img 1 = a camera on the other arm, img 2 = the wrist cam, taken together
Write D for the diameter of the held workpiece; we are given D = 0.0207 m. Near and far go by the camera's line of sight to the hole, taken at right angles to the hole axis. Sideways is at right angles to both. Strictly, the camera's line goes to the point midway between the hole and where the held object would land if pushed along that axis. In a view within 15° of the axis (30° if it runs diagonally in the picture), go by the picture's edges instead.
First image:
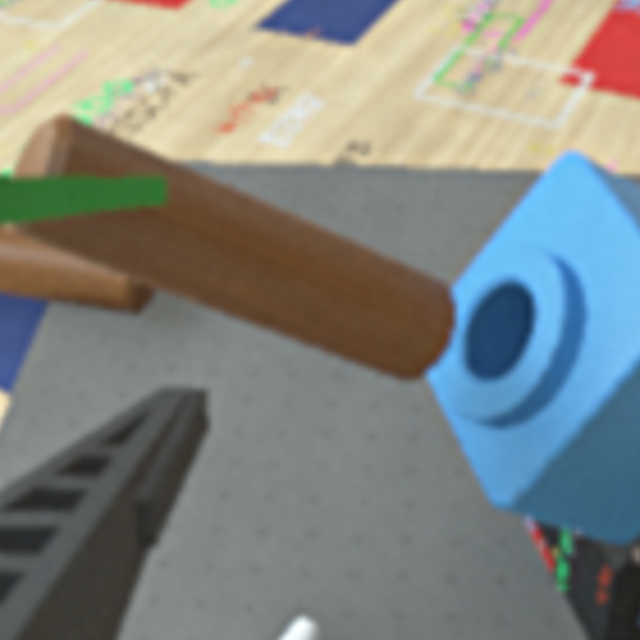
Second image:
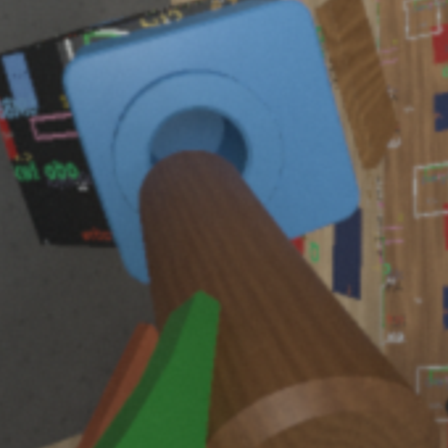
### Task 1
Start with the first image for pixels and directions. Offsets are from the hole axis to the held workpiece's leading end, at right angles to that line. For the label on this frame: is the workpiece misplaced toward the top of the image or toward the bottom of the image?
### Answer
Bottom
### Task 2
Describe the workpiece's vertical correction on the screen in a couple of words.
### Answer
Move it up
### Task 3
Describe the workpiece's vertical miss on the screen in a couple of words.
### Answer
Too far down
